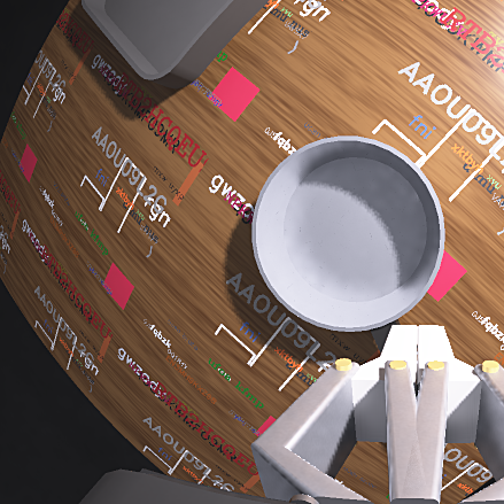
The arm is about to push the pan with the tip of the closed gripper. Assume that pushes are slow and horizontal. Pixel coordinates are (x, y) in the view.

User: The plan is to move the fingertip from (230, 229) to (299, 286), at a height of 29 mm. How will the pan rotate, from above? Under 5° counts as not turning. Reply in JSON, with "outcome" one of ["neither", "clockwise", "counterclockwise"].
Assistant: {"outcome": "counterclockwise"}
